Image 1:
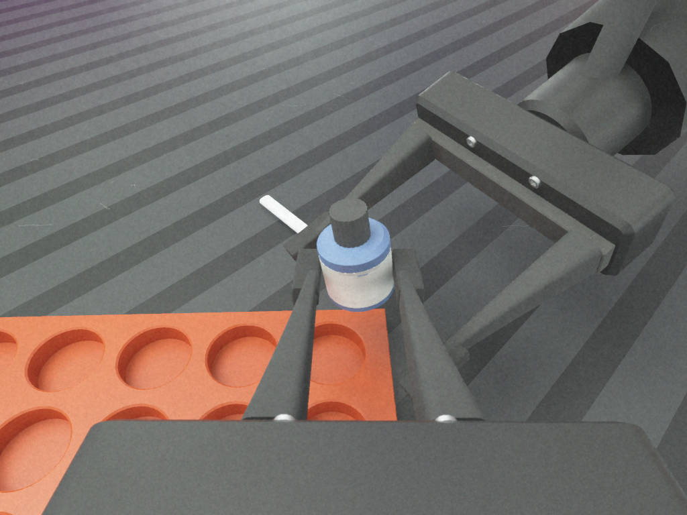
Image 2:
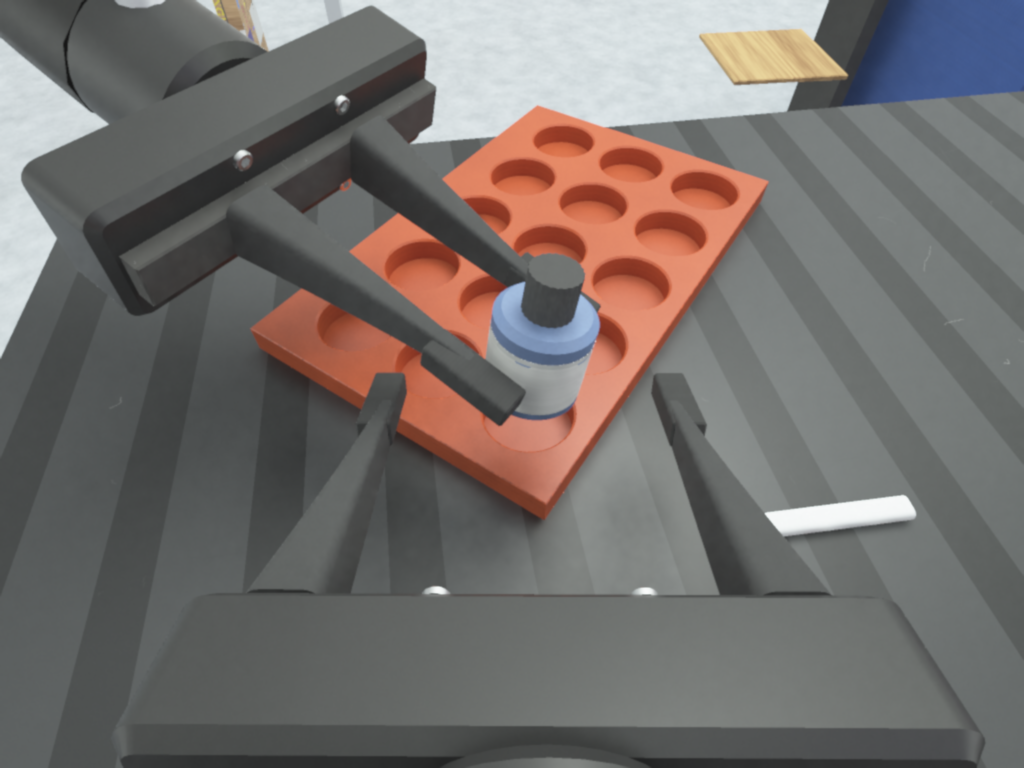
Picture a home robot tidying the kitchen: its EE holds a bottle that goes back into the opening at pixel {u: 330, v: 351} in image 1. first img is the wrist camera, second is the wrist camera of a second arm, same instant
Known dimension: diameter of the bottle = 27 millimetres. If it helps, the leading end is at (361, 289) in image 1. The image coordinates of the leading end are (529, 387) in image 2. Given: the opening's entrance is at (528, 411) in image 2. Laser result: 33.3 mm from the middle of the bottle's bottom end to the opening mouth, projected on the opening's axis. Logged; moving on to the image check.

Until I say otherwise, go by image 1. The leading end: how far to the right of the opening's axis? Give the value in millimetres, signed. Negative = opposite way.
13
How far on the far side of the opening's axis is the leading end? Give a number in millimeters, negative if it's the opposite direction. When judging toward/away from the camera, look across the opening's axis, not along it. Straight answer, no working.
8
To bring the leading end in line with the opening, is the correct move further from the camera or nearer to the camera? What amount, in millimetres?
Nearer, 8 mm
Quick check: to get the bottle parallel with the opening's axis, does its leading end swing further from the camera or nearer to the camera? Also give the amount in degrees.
Further, 4°
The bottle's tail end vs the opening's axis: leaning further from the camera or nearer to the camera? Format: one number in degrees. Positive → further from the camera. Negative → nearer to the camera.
4
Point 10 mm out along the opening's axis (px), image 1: (329, 338)
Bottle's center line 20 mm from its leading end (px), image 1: (355, 253)
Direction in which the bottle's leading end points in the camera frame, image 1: [0.14, 0.73, 0.67]
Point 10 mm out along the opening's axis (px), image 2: (529, 393)
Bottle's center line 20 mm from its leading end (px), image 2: (541, 335)
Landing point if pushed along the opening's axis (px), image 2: (526, 449)
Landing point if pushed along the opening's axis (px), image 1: (359, 335)
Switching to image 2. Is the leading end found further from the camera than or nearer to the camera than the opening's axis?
Nearer
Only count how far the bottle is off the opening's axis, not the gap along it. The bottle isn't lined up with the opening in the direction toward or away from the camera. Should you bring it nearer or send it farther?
Farther
